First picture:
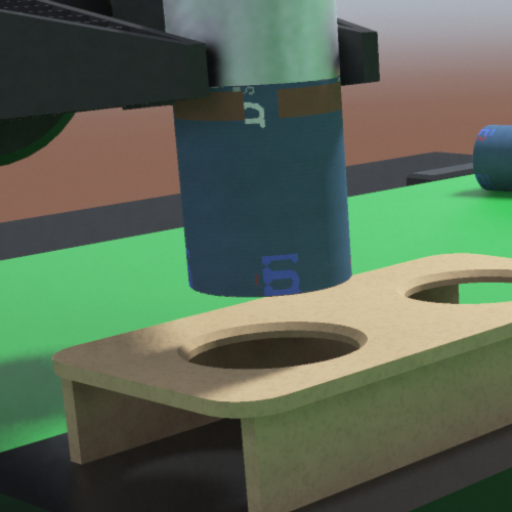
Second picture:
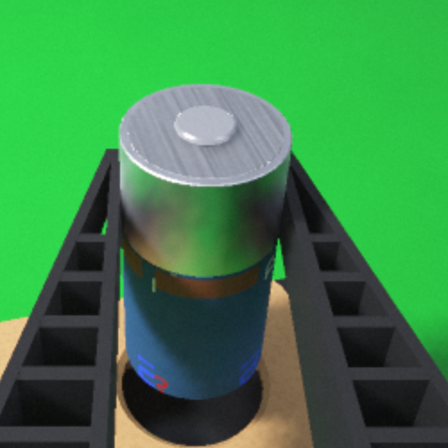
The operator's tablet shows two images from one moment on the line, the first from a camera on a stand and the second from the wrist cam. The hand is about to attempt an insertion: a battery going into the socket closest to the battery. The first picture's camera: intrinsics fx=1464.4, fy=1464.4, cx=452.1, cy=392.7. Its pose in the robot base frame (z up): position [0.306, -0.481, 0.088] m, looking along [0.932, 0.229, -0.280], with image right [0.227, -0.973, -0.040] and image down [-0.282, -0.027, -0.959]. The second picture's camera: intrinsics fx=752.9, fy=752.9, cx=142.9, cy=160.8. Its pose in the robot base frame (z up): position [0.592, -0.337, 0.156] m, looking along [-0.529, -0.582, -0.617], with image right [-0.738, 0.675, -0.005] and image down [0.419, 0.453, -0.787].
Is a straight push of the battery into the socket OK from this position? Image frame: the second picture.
Yes. It's lined up and straight, so guide it straight in.
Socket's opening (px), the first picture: (273, 343)
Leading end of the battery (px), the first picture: (271, 281)
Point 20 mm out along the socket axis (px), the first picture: (263, 221)
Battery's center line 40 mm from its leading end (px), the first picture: (251, 23)
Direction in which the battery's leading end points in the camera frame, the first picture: [0.04, 0.96, 0.28]
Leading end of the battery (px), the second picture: (193, 341)
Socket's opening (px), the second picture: (192, 378)
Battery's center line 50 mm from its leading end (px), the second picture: (205, 128)
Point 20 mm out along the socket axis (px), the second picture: (196, 311)
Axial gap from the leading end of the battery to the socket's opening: 10.5 mm
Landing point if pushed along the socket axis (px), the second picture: (191, 375)
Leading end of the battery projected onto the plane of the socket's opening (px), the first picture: (276, 344)
